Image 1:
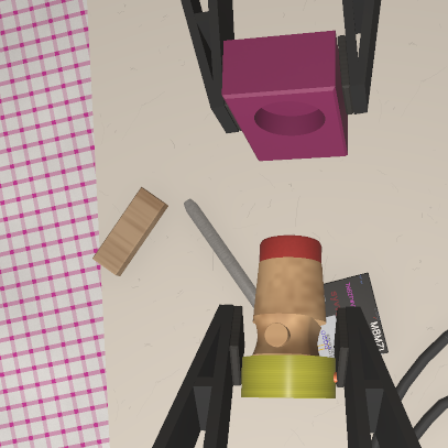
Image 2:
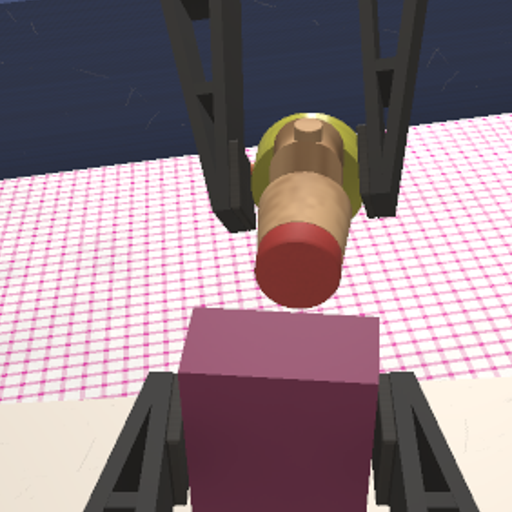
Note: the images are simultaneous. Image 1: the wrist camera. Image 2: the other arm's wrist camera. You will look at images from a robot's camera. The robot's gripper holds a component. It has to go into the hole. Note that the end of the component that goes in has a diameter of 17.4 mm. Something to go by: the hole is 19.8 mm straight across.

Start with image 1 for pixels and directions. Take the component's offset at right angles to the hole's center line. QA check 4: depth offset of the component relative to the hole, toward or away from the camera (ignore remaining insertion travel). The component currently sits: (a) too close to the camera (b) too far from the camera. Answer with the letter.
b
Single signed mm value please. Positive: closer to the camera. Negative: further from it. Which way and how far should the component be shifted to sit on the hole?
5.4
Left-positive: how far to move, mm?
0.8 mm
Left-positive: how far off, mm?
-0.8 mm
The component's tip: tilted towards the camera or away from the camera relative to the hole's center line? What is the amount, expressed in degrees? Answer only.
0.0 degrees
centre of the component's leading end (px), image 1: (290, 243)
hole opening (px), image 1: (289, 119)
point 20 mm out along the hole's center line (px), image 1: (288, 188)
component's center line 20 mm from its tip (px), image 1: (289, 314)
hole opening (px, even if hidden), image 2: (282, 373)
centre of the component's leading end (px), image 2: (297, 276)
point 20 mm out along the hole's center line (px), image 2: (291, 299)
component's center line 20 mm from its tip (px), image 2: (304, 219)
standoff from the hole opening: 0.0341 m
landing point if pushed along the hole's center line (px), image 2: (283, 396)
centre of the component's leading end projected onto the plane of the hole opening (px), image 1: (292, 128)
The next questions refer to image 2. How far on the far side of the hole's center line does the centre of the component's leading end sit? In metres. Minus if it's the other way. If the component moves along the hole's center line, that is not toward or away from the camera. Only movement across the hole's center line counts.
0.0054
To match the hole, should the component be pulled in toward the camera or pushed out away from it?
Pulled in
